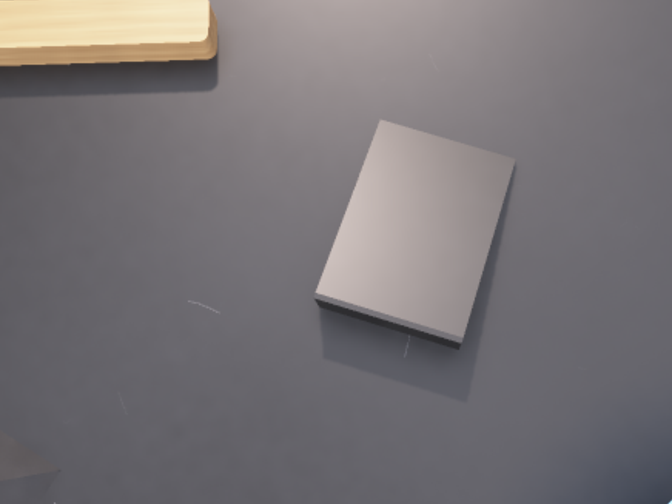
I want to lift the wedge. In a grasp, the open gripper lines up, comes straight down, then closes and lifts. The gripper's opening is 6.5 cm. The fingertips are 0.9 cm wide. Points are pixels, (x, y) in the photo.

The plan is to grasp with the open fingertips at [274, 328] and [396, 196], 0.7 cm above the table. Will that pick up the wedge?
No.
